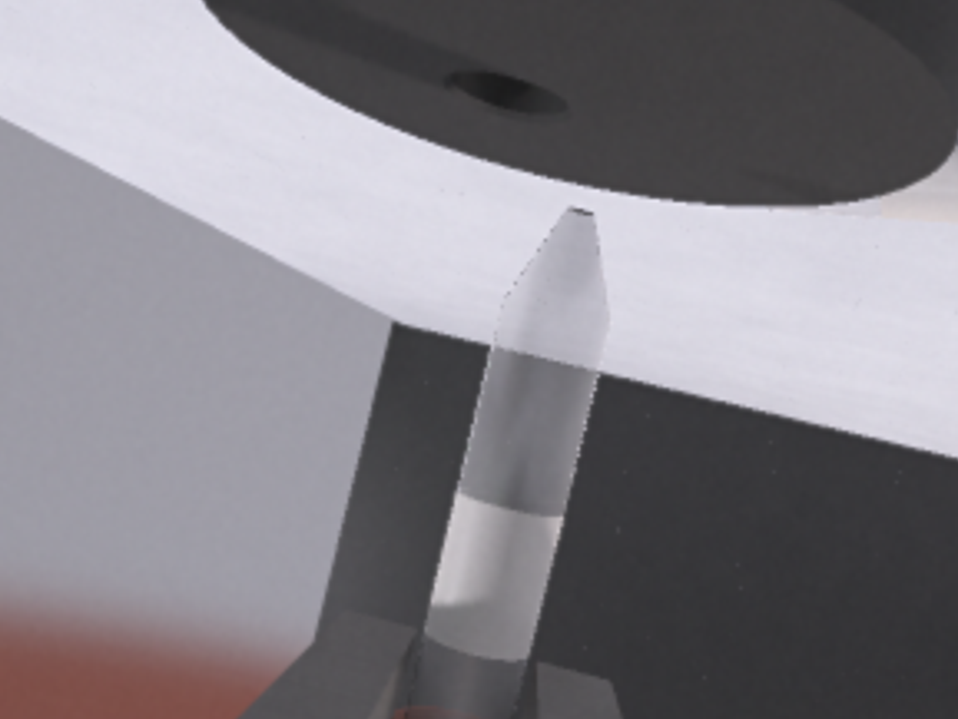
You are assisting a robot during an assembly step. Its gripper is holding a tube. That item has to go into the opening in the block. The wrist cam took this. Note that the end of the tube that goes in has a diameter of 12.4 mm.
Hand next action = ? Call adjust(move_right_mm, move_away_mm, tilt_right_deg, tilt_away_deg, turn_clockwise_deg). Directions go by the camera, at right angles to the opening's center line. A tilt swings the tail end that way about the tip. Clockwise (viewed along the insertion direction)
adjust(-10.8, -2.7, -1, -2, 0)
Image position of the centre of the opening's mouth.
(507, 98)
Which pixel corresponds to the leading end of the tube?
(580, 211)
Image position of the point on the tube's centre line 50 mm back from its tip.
(476, 640)
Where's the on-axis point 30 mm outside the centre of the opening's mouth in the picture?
(439, 371)
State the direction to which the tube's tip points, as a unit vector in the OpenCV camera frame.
[0.23, -0.97, -0.12]
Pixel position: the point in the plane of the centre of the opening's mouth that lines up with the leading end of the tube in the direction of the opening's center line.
(602, 129)
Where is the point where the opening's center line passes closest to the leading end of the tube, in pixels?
(486, 182)
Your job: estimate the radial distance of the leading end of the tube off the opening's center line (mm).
11.1 mm
